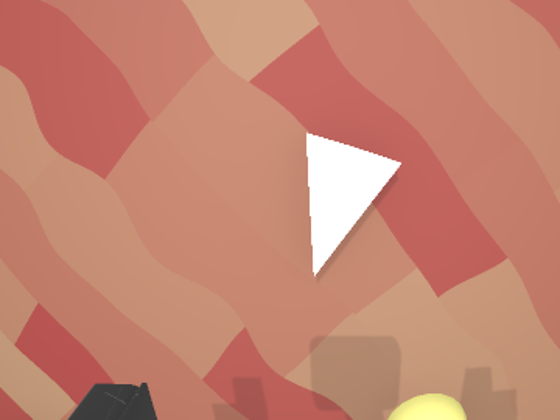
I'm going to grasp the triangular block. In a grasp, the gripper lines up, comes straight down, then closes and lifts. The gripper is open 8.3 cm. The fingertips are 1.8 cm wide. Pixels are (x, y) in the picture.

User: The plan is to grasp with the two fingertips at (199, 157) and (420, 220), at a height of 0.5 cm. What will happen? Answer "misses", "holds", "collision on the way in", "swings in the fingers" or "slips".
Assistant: holds
